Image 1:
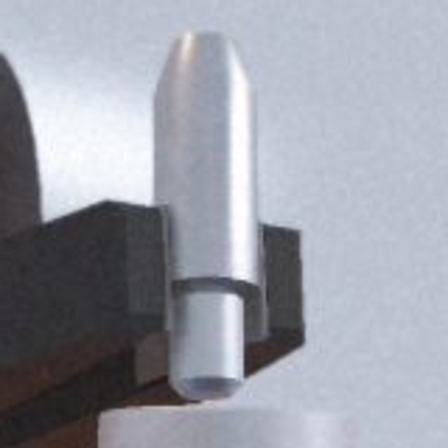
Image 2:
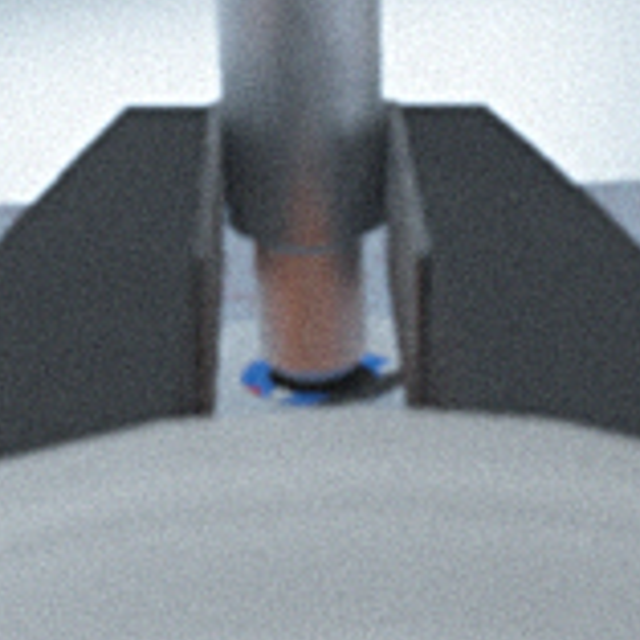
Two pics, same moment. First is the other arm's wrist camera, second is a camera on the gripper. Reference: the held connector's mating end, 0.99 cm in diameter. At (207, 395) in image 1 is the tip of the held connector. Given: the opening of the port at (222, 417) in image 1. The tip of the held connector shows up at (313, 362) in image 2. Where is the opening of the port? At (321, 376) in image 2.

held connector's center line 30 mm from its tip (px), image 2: (299, 38)
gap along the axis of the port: 3 mm
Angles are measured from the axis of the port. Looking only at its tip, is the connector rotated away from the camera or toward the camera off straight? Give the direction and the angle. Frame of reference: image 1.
Toward the camera, 6°
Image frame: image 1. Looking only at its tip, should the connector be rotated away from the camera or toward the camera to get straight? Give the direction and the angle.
Away from the camera, 6°
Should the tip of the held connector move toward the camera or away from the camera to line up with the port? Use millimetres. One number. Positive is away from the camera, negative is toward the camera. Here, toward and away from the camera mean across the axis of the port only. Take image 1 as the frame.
-5
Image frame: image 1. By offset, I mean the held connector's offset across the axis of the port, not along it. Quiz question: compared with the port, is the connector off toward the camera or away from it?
Away from it
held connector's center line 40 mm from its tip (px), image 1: (204, 101)
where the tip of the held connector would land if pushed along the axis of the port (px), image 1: (206, 419)
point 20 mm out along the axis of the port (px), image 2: (318, 166)
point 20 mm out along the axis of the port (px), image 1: (226, 261)
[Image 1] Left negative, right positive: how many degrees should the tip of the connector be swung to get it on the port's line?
-2°
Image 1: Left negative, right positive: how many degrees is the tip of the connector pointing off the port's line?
2°
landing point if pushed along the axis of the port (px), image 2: (314, 396)
